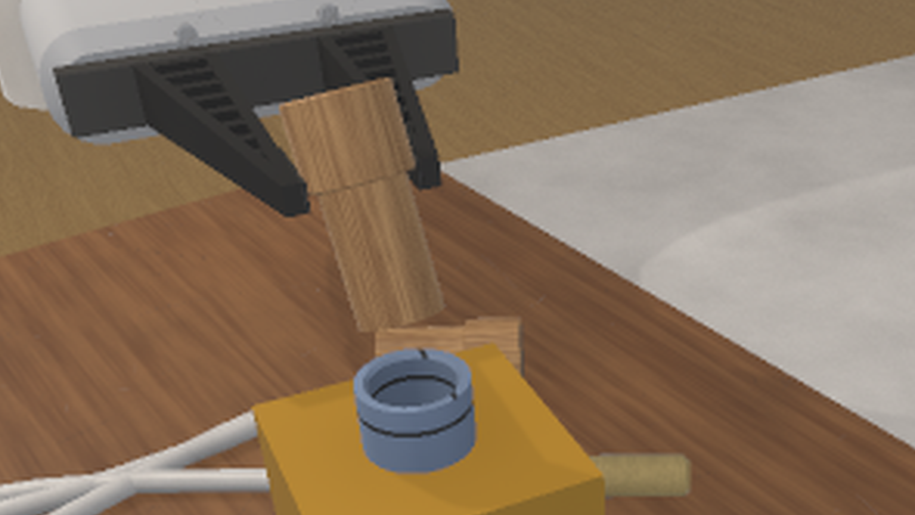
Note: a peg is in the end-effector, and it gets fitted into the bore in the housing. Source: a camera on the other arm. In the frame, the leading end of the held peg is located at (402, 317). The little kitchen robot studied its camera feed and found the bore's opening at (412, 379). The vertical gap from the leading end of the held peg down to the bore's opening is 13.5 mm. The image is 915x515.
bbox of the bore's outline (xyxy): [367, 355, 457, 404]
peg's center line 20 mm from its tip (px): (373, 221)
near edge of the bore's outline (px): (415, 404)
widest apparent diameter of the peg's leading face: 89 px
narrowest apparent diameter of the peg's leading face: 16 px
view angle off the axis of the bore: 57 deg
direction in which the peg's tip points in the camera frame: [0.23, 0.92, 0.32]
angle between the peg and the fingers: 69 deg
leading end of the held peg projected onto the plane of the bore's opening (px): (409, 373)
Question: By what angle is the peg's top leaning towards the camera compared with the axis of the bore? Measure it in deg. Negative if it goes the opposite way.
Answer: -19
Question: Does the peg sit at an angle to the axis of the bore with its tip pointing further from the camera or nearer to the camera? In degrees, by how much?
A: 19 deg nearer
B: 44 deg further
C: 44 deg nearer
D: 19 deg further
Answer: A
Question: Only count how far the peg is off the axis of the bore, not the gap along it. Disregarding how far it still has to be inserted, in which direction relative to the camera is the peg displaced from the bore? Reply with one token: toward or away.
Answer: away
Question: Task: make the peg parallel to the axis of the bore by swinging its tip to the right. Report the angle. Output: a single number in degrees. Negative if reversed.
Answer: -9
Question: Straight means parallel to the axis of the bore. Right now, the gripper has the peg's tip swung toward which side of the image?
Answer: Right
